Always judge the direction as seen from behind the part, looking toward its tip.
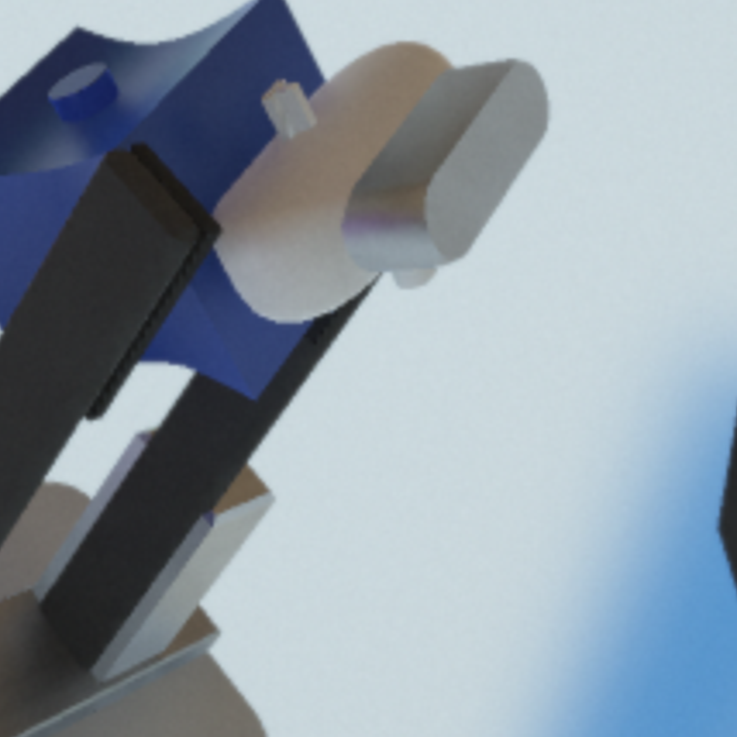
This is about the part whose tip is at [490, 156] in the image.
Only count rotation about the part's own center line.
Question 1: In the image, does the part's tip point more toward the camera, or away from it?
toward
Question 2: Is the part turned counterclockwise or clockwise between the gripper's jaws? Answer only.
clockwise
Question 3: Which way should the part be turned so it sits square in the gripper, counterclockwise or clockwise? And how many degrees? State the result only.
27.6° counterclockwise
